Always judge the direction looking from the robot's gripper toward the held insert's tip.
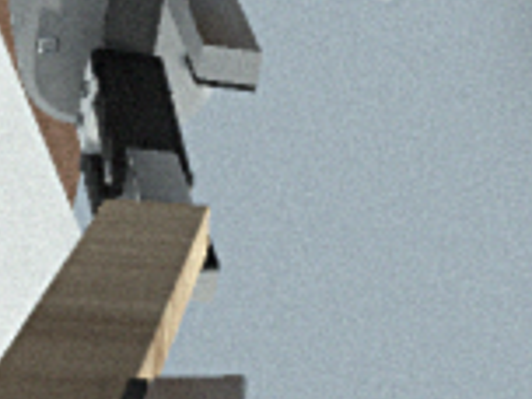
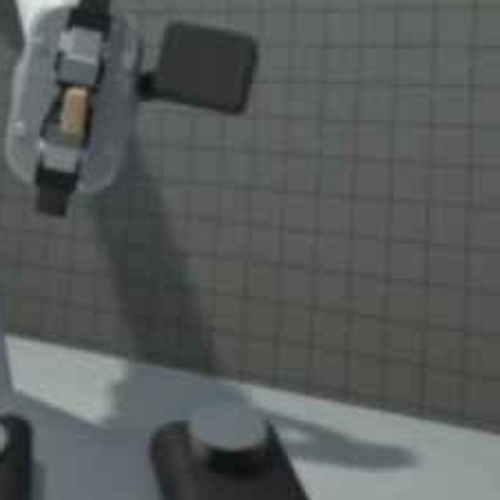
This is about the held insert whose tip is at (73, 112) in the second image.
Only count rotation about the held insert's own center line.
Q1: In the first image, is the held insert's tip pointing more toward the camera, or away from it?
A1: away
